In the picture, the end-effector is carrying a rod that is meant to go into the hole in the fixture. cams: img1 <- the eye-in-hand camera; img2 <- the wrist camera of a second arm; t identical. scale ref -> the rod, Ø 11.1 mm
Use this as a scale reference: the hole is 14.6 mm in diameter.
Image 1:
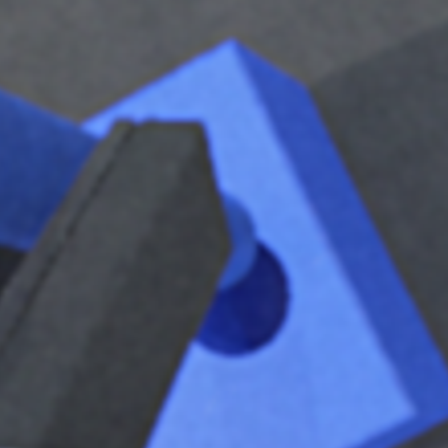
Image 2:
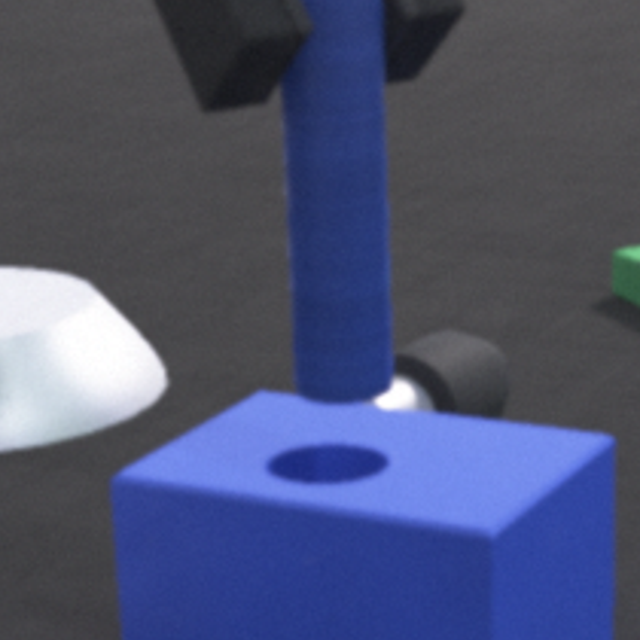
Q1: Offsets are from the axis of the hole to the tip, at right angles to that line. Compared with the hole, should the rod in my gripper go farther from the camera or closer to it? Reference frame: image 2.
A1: It should go farther from the camera.
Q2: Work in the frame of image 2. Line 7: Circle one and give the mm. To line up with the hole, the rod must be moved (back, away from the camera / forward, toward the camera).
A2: Back, away from the camera, 5.1 mm
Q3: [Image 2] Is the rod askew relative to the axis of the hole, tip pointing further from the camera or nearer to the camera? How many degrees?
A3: further, 1.4°
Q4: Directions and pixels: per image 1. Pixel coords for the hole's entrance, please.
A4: (232, 295)
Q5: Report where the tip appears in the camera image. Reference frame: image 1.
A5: (209, 239)
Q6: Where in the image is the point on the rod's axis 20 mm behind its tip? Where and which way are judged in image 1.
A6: (142, 217)
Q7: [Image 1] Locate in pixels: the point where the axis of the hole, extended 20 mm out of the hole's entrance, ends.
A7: (169, 284)
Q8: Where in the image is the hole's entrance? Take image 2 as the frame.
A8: (327, 463)
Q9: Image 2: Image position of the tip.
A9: (344, 389)
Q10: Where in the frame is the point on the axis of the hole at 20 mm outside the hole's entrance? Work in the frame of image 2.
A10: (320, 296)
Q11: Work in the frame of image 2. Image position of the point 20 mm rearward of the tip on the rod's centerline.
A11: (337, 215)
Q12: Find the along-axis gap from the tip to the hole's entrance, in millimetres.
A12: 10.6 mm
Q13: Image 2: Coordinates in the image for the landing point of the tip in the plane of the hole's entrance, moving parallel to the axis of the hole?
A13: (347, 477)
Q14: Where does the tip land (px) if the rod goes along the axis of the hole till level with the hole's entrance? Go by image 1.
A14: (240, 247)
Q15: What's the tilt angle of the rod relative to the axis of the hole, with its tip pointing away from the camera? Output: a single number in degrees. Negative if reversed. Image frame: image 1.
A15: 0.7
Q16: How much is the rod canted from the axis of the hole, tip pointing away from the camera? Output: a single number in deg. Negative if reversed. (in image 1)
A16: 0.7
